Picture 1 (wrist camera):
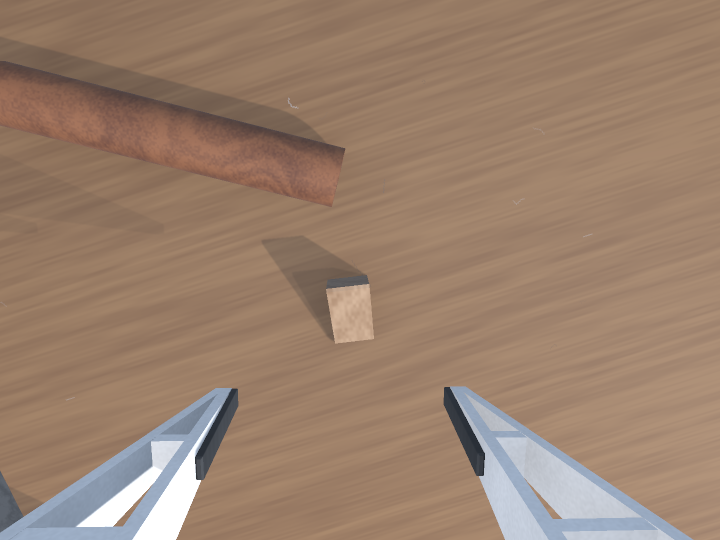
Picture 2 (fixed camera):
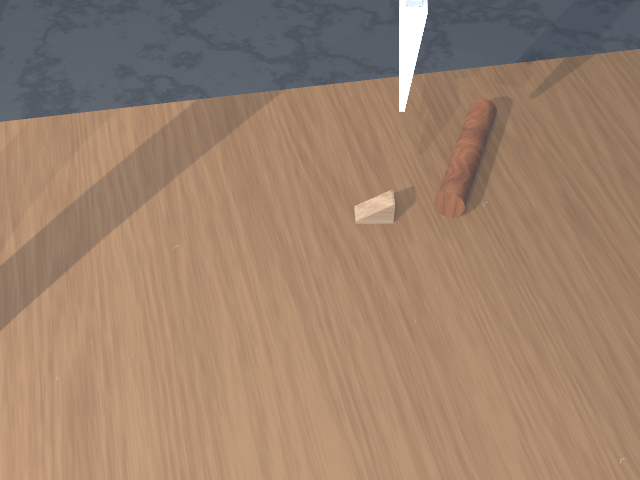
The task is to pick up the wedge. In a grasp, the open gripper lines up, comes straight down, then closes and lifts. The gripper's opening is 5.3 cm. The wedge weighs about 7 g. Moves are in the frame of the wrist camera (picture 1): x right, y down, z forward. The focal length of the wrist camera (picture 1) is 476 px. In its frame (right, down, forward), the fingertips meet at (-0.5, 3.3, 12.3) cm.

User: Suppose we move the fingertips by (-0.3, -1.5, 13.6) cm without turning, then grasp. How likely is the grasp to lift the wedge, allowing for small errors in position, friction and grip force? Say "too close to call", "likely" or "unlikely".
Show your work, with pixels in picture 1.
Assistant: Open fingertips: (296, 302) and (394, 302)
Their height above the table: 1.0 cm
Way in: clear.
The fingers overlap it by 1.0 cm from their tips.
Width at the pads: 2.2 cm
Once gripped, the pads press on it about 5° from head-on.
Weight: about 7 g
Center of mass: (350, 304), 0.2 cm horizontally from the middle of where it's gripped
The pads can hold that.
Answer: likely
